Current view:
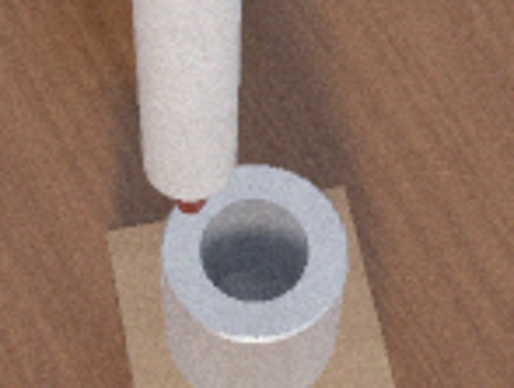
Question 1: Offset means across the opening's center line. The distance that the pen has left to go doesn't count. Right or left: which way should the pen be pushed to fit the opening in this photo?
It should be pushed to the right.

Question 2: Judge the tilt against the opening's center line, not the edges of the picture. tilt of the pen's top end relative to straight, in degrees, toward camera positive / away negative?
-2°

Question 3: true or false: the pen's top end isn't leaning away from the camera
false

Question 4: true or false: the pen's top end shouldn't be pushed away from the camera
true
